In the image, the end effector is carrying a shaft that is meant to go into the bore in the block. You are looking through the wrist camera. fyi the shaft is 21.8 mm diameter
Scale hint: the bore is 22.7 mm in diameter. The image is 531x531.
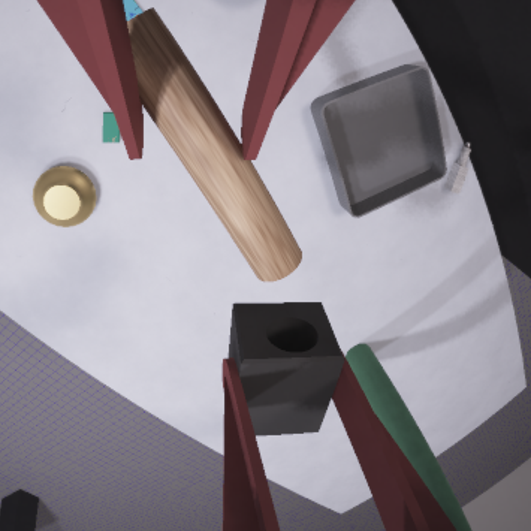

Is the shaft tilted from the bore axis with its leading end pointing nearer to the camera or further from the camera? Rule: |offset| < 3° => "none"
further
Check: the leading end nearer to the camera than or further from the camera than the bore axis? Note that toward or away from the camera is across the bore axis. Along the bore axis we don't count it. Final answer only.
further
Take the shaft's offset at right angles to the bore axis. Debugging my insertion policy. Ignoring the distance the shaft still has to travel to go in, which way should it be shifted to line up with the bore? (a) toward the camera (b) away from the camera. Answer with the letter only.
a
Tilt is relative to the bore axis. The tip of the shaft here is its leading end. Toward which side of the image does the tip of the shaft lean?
Right
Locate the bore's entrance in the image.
(292, 334)
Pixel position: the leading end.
(278, 263)
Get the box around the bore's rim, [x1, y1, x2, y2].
[265, 317, 318, 352]
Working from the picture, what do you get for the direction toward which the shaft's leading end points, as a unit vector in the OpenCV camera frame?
[0.53, 0.71, 0.46]
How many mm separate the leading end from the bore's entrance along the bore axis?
24.6 mm
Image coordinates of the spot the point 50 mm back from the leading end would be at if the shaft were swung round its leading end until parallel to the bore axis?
(292, 147)
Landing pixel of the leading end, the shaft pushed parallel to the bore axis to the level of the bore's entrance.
(272, 309)
